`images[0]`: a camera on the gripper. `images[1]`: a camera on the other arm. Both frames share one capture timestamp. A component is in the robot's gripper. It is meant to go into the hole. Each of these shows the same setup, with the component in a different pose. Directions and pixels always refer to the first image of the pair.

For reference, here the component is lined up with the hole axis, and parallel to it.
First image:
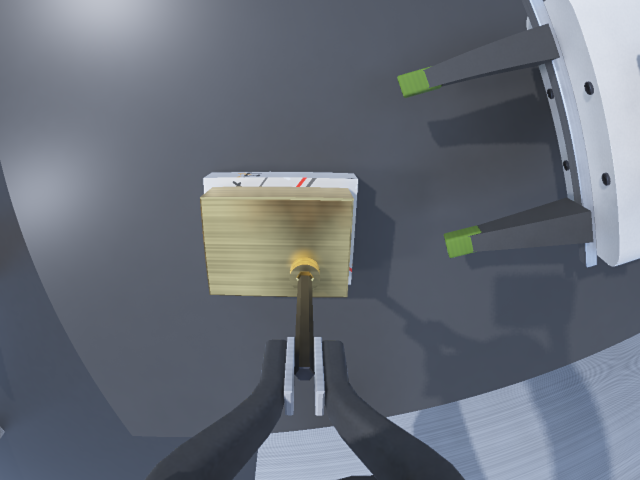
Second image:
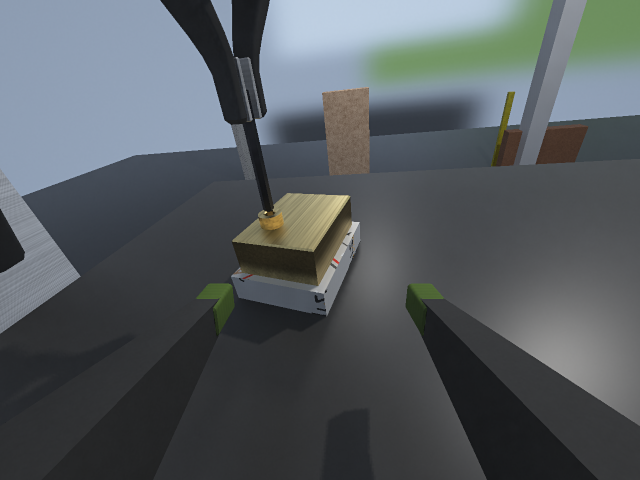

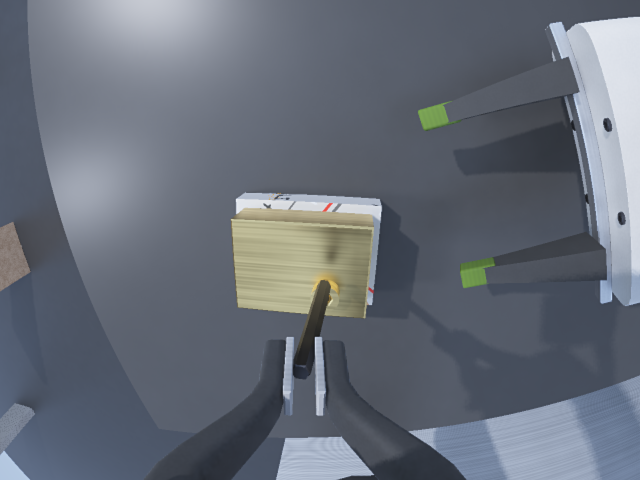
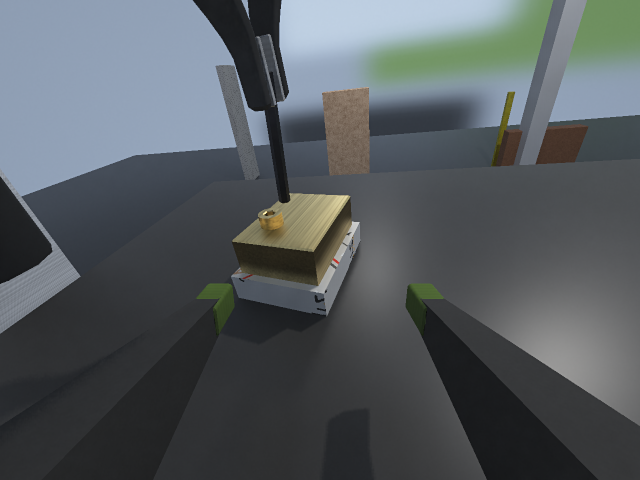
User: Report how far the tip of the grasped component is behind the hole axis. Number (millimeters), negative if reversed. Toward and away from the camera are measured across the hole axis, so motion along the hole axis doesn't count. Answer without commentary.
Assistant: -11

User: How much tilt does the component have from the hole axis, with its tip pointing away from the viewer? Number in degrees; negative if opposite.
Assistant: 1.4
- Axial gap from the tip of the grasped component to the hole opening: 7 mm

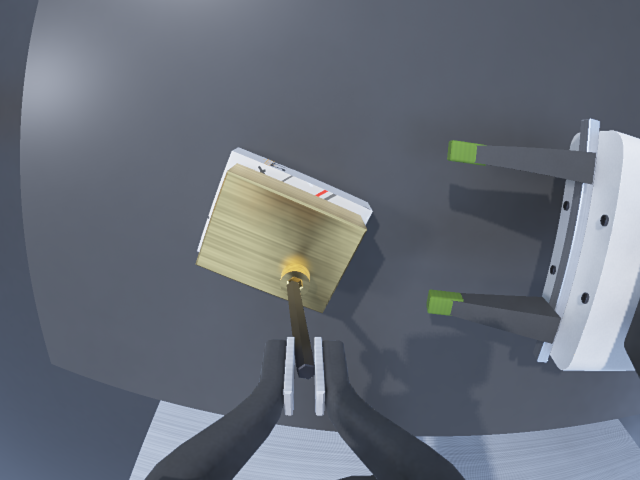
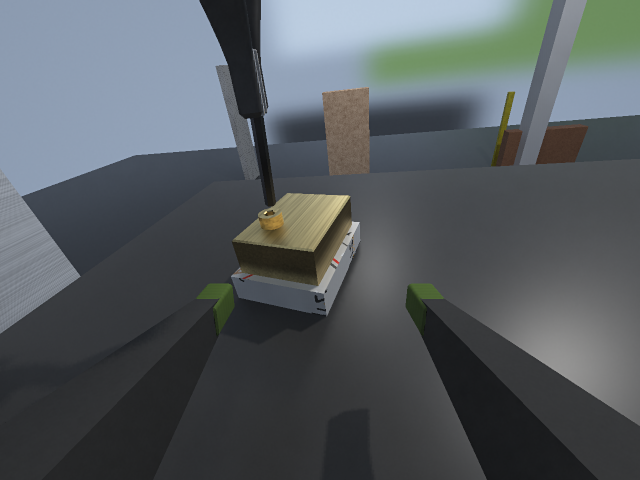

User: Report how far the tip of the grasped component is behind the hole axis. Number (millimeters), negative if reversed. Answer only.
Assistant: -1

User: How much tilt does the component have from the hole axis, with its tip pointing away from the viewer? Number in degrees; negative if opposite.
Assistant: 4.9

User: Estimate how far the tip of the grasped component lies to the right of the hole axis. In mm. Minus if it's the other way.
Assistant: -1
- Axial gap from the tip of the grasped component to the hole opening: 4 mm

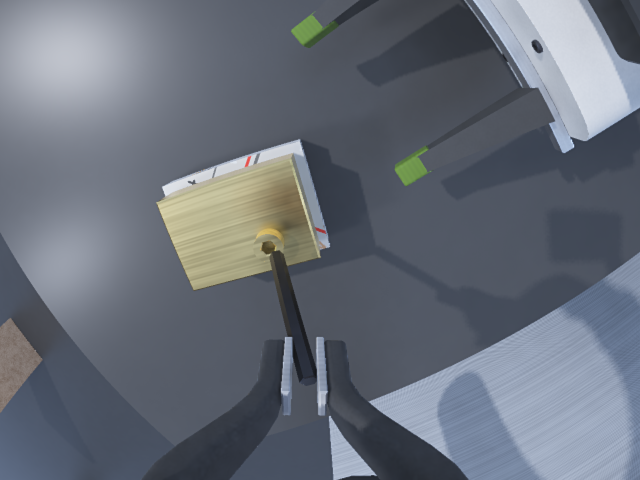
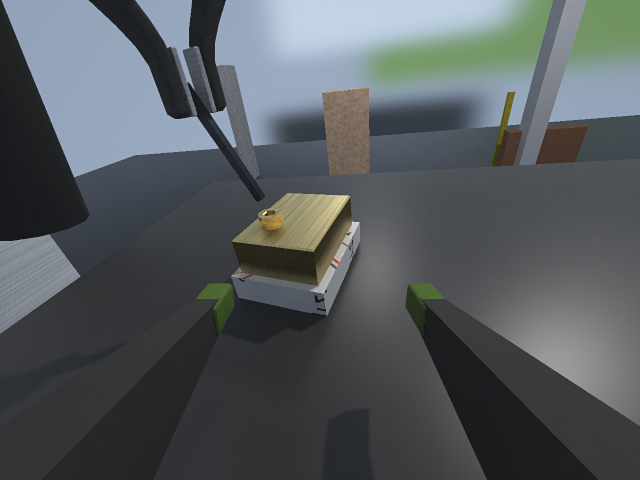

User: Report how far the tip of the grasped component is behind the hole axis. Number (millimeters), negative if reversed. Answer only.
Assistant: -2

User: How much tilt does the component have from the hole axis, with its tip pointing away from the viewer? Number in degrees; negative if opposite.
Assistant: -13.2

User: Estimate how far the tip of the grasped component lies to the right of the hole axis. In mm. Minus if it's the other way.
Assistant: 4
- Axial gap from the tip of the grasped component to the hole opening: 10 mm

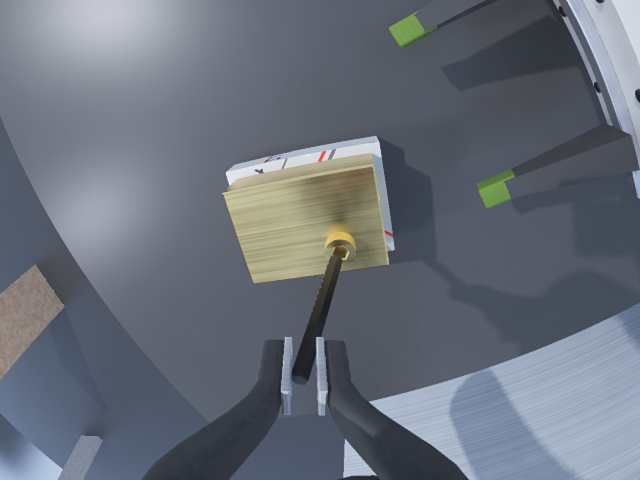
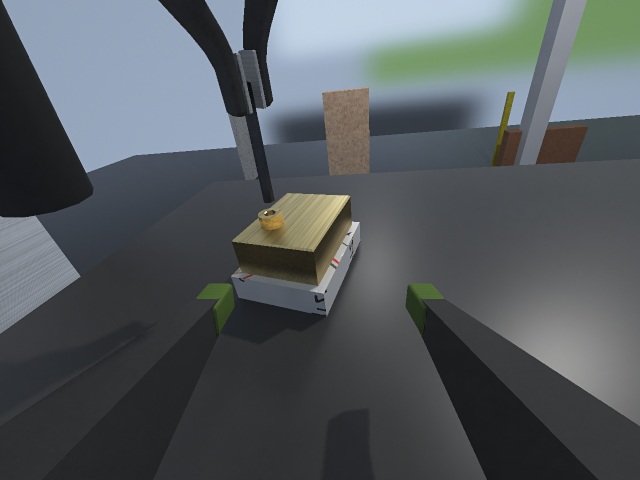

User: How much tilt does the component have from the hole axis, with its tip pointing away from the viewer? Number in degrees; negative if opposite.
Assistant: -8.0

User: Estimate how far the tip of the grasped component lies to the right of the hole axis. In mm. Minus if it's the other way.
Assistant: -2
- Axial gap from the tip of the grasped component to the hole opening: 6 mm
